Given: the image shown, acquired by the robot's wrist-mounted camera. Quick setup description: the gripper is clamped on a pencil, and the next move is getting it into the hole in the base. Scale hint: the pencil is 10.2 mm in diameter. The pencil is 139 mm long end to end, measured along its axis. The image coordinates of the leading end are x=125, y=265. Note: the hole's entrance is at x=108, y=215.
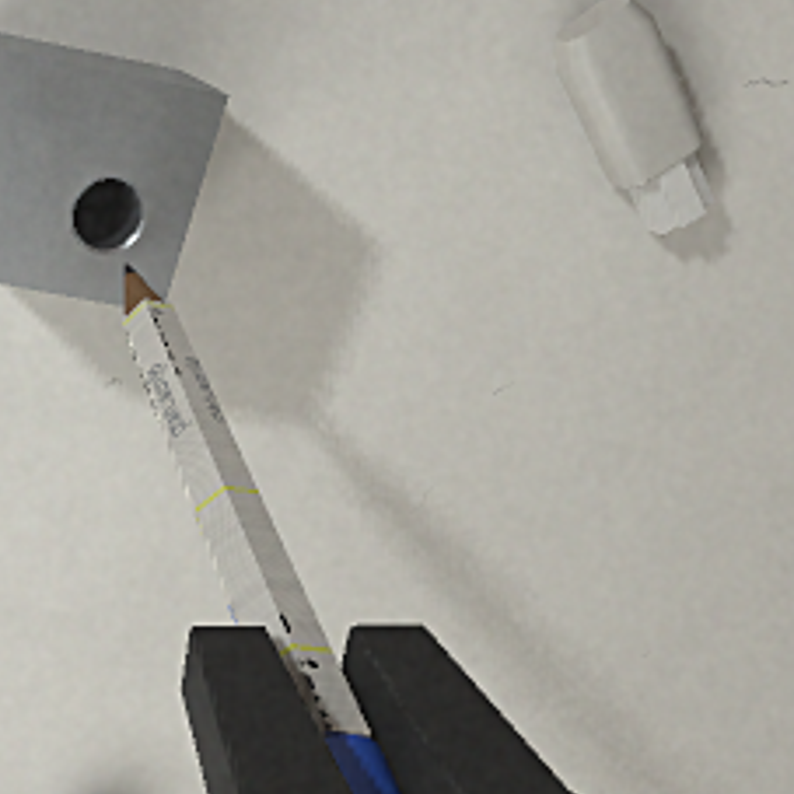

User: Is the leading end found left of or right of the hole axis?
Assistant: right

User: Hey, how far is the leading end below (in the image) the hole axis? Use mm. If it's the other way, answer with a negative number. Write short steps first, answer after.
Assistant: Leading end at x=125, y=265, hole at x=108, y=215
Gap along the axis ≈ 4.5 mm
Pushed straight in, it lands at x=122, y=260
Its miss has a component of 44.6 px down in the image
Scale that way ≈ 5.24 px/mm
Offset = 44.6 / 5.24 = 8.5 mm
So: 8.5

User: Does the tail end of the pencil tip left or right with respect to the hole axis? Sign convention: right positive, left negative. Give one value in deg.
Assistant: 2

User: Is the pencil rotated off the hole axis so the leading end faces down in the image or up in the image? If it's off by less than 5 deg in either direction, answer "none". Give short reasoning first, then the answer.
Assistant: Leading end at x=125, y=265
50 mm back along its center line: x=183, y=402
If it were straight, that would be at x=181, y=348
The difference has a component of 56.3 px down in the image
At about 6.08 px/mm, that's 56.3 / 6.08 = 9.3 mm
Its tail end leans asin(9.3 / 50) = 11° that way, so its leading end points up in the image
So: up
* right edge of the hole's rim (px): x=142, y=215
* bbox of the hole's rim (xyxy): [73, 179, 142, 250]
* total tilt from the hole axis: 11 deg
